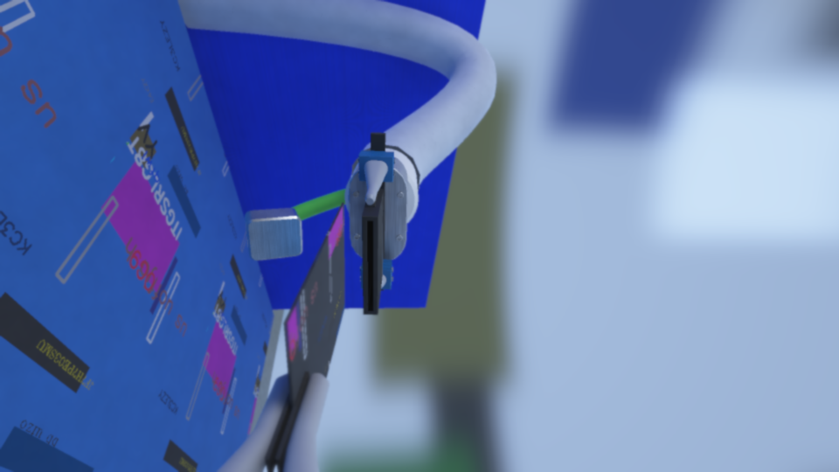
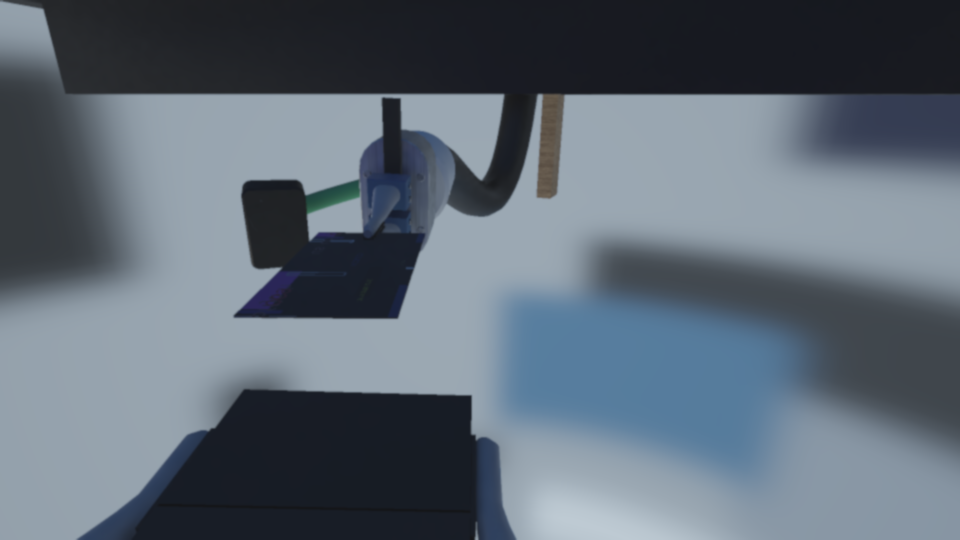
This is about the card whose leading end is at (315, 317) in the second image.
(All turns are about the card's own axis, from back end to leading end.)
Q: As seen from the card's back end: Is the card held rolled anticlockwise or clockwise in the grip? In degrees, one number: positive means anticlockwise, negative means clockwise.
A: -3
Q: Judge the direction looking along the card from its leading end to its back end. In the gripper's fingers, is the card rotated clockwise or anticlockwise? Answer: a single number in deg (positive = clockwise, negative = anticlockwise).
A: -3
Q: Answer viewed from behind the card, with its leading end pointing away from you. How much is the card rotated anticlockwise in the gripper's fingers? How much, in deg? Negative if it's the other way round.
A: -3
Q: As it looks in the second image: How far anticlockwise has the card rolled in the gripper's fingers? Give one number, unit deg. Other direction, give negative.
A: +3
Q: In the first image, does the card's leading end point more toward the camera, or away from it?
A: away
